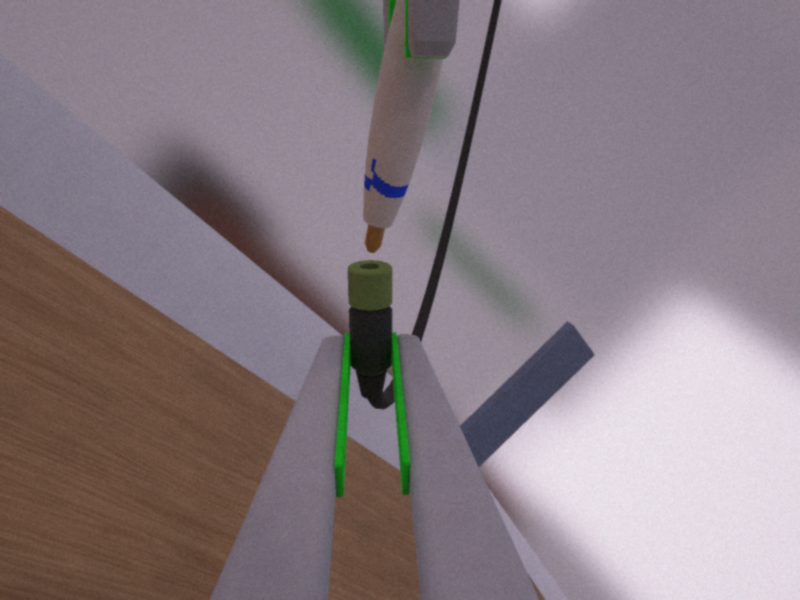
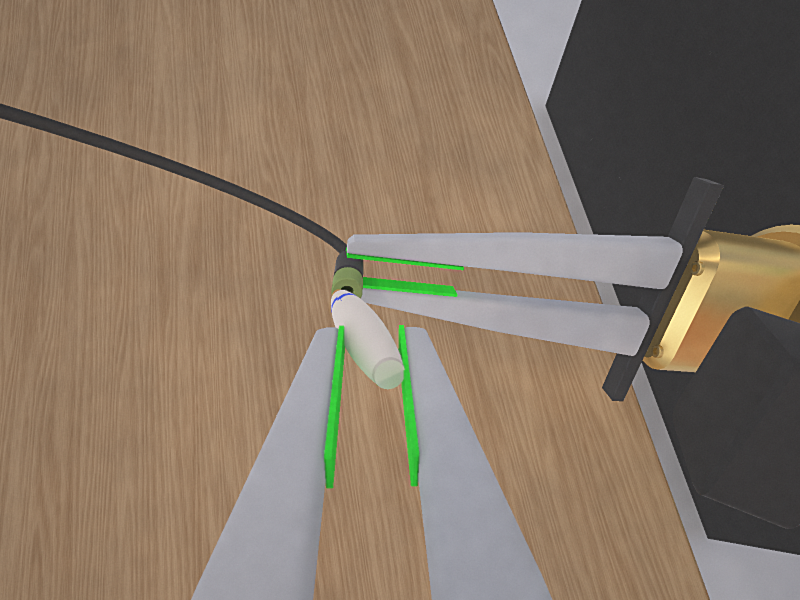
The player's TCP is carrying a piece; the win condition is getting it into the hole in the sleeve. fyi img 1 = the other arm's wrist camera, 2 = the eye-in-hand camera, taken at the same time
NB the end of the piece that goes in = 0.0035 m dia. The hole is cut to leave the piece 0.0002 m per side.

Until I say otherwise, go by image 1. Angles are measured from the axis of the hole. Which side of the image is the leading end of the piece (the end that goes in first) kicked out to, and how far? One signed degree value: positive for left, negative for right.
11°
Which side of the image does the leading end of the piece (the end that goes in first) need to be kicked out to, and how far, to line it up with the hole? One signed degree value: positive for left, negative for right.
-11°
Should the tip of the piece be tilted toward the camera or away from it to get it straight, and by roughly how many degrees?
Toward the camera, 12°
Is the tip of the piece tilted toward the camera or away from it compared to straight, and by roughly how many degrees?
Away from the camera, 12°
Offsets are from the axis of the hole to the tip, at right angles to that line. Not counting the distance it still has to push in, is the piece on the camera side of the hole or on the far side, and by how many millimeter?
On the far side, 3 mm.
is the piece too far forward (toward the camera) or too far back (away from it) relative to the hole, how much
too far back, 3 mm
